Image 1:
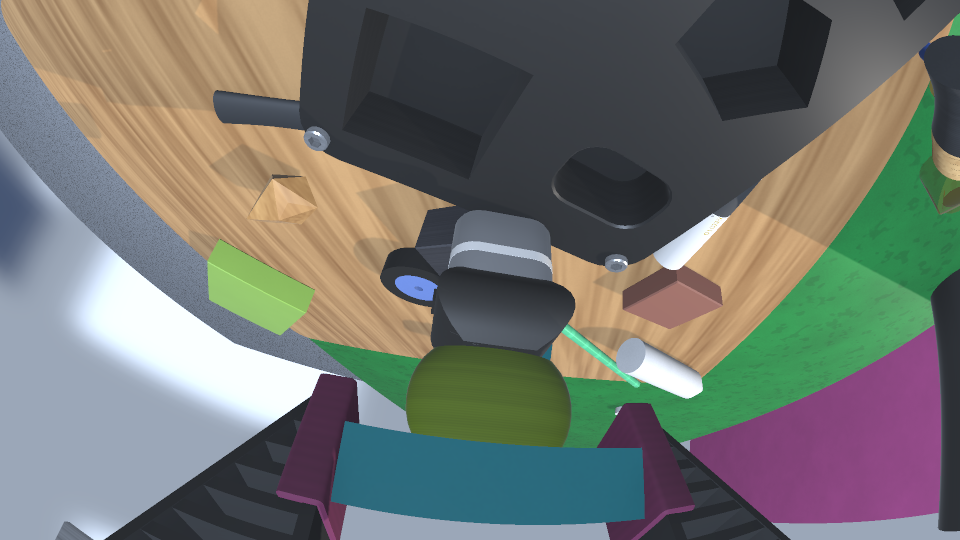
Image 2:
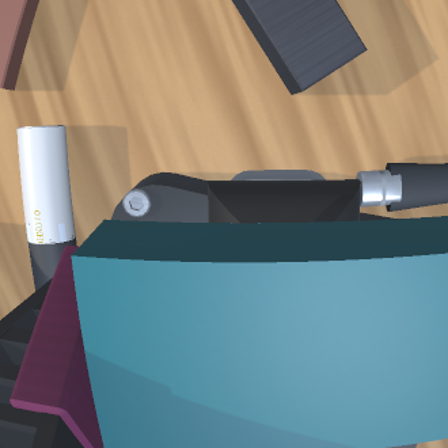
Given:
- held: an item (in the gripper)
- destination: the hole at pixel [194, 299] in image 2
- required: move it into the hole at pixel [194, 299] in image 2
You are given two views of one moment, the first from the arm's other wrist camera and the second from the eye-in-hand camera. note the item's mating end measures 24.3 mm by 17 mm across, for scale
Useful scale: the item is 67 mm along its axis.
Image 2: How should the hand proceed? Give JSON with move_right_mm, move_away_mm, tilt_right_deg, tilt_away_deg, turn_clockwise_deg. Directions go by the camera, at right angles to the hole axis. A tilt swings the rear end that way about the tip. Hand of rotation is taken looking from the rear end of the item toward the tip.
{"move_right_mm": -24.8, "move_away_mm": 19.1, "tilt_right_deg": 7, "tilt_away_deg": -6, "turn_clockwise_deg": 14}
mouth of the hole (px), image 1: (612, 192)
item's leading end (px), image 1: (501, 236)
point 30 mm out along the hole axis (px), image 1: (613, 316)
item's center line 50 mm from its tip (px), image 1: (489, 433)
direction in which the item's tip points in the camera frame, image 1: [0.07, -0.80, 0.60]
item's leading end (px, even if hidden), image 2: (278, 204)
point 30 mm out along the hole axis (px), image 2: (192, 352)
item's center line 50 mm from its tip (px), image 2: (294, 302)
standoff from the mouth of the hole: 2.2 mm
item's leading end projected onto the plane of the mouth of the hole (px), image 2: (276, 202)
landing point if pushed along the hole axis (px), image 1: (502, 229)
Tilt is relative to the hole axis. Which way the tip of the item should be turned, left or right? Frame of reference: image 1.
It should be turned to the right.
